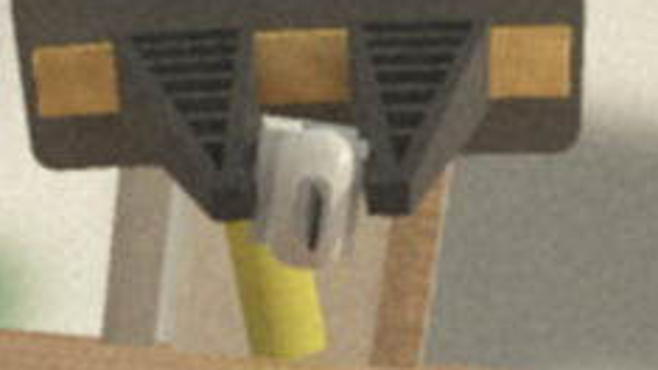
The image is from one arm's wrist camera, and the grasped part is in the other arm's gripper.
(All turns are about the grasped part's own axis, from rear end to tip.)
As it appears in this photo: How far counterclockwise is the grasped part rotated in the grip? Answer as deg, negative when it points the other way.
-10
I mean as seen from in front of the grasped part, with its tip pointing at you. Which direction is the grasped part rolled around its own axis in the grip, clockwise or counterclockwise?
clockwise
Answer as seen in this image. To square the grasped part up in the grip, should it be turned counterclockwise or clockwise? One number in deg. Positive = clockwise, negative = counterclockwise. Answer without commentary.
-10
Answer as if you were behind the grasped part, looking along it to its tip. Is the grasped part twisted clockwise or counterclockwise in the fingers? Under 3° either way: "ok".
counterclockwise
